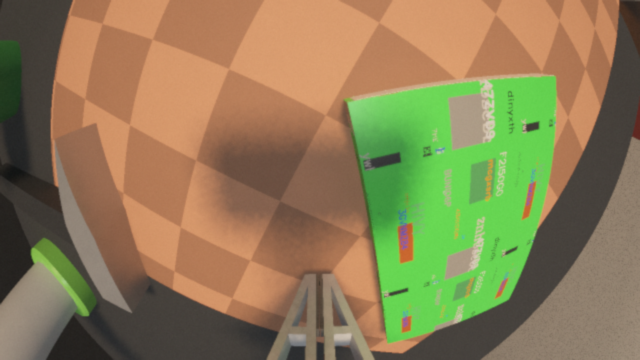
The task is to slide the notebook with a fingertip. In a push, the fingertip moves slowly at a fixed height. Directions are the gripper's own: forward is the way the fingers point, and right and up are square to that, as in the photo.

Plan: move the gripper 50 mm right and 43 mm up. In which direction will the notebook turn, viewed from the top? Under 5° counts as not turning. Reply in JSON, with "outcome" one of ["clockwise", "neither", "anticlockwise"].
{"outcome": "clockwise"}
